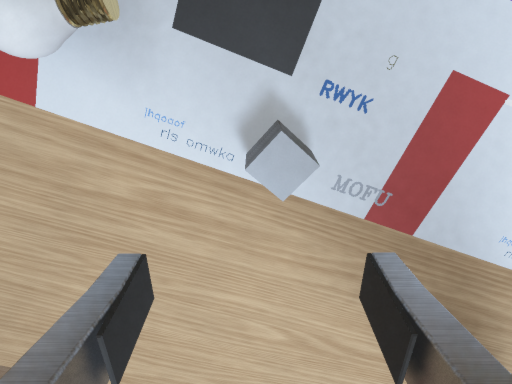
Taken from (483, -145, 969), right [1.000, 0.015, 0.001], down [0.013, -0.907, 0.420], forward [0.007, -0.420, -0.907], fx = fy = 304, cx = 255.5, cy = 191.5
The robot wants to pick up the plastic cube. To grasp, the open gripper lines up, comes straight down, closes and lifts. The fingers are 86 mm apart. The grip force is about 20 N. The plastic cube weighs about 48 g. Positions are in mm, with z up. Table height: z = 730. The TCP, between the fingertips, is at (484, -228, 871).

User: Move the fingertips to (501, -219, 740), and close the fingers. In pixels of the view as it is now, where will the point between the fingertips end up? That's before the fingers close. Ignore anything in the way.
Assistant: (277, 155)

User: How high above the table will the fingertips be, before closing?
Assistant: 10 mm

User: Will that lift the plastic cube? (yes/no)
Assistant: yes
